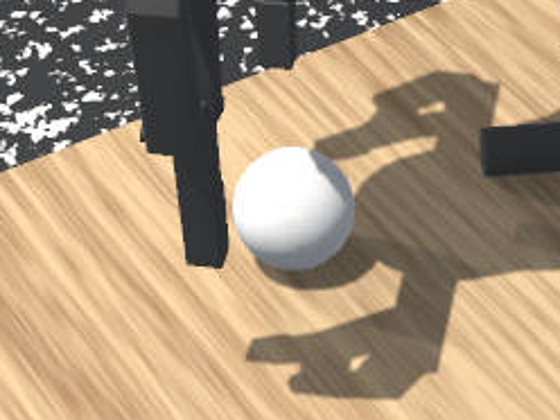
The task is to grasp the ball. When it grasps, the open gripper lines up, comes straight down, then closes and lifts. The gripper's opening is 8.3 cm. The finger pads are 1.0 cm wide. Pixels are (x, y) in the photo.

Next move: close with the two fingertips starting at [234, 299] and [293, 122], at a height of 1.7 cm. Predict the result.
It's held firmly, and lifts cleanly.
